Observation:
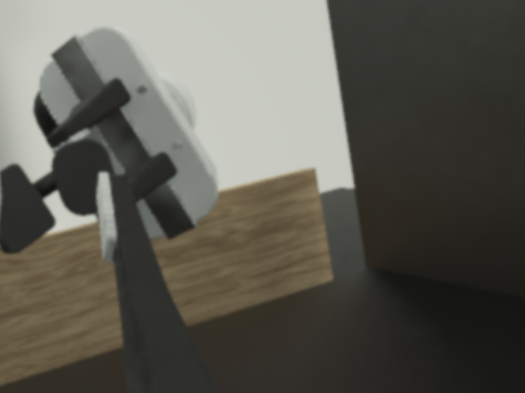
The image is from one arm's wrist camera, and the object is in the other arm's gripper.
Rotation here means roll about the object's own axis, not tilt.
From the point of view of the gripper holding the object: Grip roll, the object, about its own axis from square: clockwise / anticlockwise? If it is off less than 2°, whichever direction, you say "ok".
anticlockwise
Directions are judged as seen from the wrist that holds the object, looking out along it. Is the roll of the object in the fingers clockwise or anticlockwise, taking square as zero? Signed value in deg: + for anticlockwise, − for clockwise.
15
